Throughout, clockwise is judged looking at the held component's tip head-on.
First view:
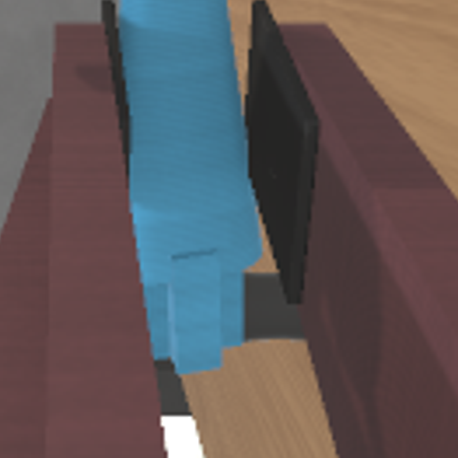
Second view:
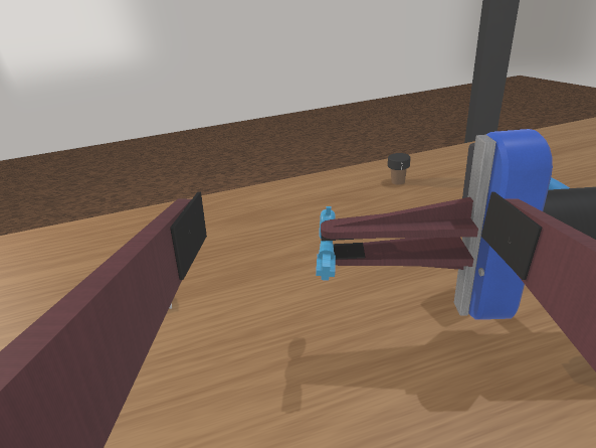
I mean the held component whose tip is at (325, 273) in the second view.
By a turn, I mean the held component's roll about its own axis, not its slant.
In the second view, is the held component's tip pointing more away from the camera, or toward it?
Toward
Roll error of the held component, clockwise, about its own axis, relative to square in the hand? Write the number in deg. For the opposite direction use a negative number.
8
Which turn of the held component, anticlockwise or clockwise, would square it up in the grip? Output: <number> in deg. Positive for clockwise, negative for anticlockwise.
-8
